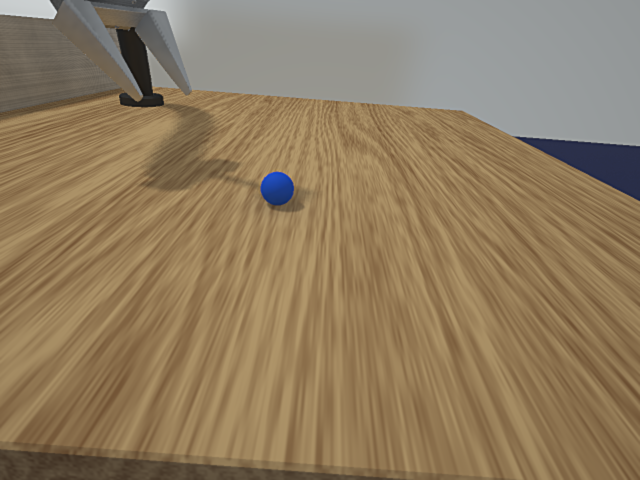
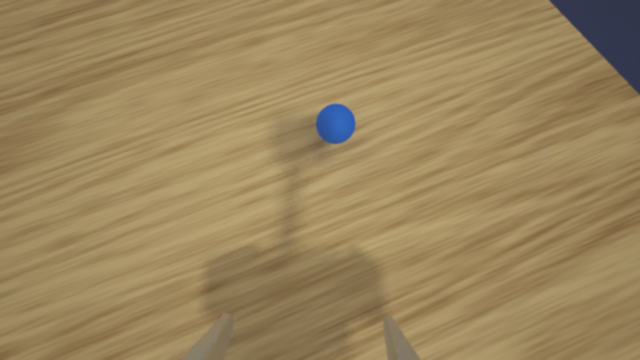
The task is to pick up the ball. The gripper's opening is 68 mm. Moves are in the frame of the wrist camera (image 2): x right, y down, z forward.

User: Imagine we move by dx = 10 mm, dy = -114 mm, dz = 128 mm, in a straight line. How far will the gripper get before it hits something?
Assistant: All the way

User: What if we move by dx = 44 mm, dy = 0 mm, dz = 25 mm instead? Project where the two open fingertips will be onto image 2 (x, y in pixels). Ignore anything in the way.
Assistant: (328, 298) and (457, 300)

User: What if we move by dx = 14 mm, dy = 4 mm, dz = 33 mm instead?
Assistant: (274, 299) and (396, 301)

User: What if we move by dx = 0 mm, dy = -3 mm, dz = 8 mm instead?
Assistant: (238, 305) and (380, 308)

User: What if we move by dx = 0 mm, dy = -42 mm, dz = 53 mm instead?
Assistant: (257, 213) and (366, 214)

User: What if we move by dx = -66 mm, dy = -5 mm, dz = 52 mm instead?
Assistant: (151, 274) and (259, 275)
